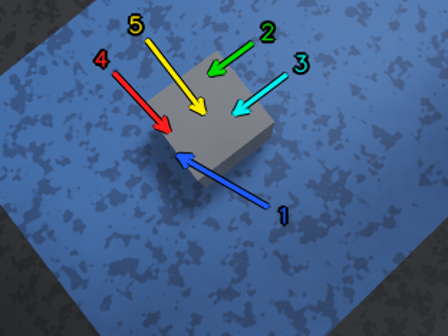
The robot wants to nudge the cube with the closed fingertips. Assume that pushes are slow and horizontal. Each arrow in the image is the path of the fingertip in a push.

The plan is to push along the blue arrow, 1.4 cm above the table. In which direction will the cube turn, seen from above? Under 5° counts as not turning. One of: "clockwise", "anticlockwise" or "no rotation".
clockwise
